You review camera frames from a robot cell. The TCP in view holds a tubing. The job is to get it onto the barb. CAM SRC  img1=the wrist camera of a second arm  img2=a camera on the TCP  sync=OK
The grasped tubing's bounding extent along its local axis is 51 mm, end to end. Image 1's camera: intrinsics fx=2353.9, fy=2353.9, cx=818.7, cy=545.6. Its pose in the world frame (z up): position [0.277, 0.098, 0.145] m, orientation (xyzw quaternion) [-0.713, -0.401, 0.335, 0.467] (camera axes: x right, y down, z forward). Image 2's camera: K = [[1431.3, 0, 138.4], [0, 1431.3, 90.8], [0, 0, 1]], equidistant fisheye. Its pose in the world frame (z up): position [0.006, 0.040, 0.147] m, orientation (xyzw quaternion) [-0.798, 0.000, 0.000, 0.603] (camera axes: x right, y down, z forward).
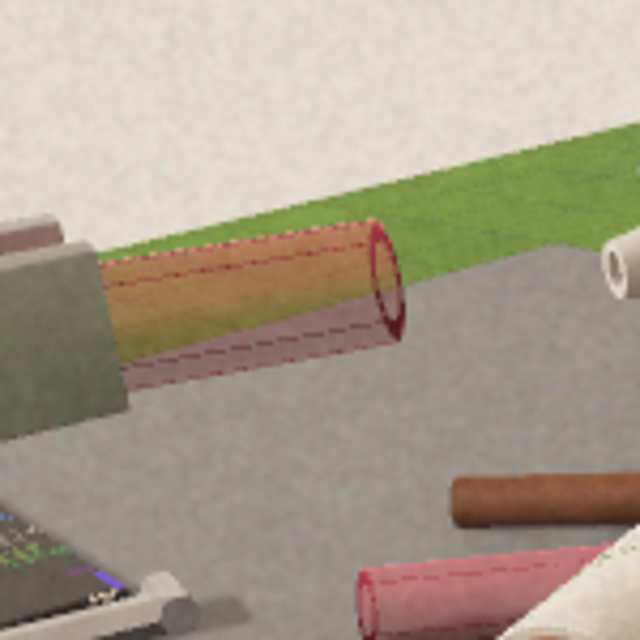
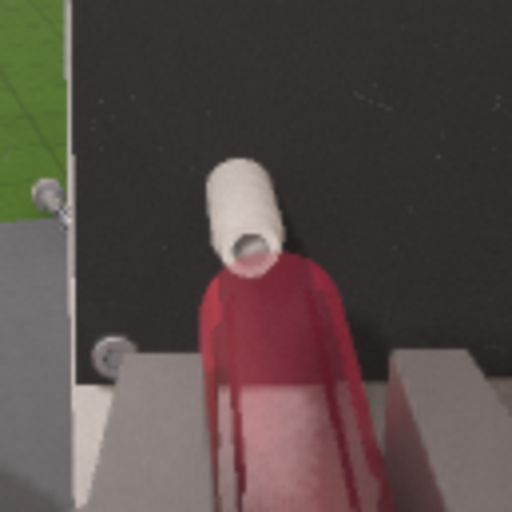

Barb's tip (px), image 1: [614, 270]
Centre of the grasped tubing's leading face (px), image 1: [386, 281]
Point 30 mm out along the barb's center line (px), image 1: [372, 321]
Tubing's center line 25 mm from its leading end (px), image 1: [165, 318]
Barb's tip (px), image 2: [250, 250]
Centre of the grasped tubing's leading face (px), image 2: [271, 316]
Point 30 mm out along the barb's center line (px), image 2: [272, 364]
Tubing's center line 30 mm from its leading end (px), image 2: [292, 462]
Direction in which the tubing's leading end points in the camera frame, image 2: [0.03, -0.24, 0.97]
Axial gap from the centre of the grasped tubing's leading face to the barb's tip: 28 mm
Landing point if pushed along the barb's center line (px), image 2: [251, 217]
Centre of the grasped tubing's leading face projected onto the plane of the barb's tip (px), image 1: [609, 235]
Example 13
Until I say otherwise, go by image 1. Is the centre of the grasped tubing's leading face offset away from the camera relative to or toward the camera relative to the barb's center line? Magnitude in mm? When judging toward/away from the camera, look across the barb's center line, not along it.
Toward, 1 mm
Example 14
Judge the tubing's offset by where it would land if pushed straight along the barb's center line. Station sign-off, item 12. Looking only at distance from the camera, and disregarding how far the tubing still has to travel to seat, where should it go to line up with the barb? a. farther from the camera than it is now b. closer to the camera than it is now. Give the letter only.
a
